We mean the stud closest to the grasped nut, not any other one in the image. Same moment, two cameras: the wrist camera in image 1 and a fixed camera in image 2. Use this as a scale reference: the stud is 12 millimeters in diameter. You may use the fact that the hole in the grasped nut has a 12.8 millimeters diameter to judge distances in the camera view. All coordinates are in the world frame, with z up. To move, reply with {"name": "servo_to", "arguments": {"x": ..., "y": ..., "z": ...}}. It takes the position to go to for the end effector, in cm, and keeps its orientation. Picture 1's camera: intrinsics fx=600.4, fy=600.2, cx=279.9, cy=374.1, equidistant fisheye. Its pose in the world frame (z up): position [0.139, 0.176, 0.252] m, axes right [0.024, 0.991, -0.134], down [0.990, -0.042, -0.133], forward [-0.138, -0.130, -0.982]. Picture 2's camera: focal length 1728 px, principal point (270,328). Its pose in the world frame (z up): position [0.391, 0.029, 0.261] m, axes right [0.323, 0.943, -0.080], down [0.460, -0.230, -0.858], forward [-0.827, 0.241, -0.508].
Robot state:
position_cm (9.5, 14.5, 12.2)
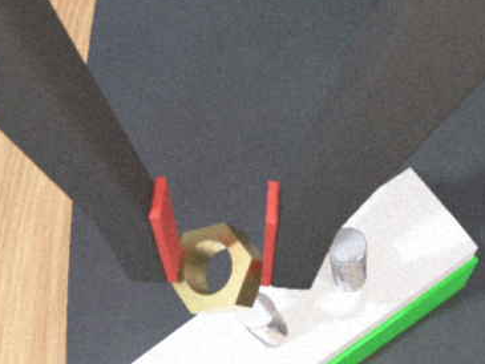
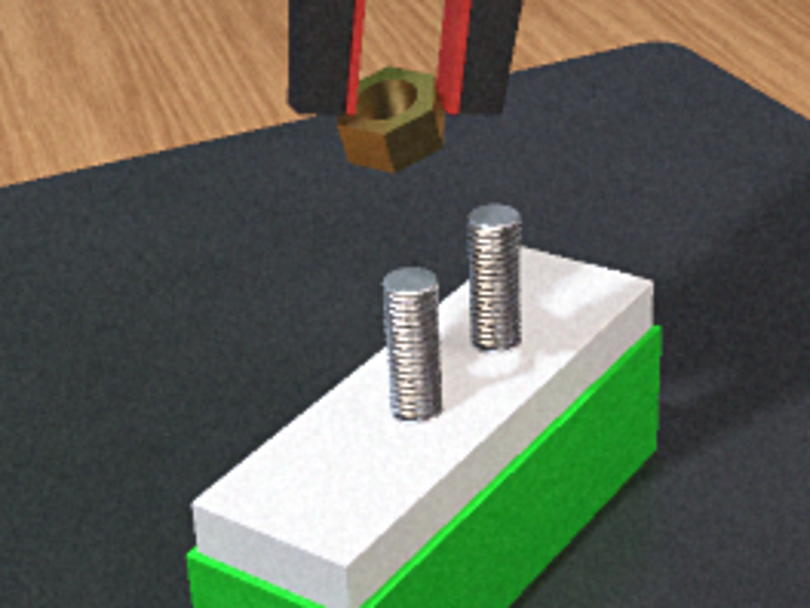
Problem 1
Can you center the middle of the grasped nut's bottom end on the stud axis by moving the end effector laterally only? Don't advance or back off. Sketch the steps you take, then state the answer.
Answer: Now at (9.5, 14.5, 12.2)
Move by (0.1, 0.1, 0.0)
x: 9.5 + 0.1 = 9.6
y: 14.5 + 0.1 = 14.6
z: 12.2 + 0.0 = 12.2
Final answer: {"name": "servo_to", "arguments": {"x": 9.6, "y": 14.6, "z": 12.2}}
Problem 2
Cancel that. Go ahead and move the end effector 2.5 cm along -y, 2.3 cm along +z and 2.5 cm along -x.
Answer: {"name": "servo_to", "arguments": {"x": 7.0, "y": 12.0, "z": 14.5}}
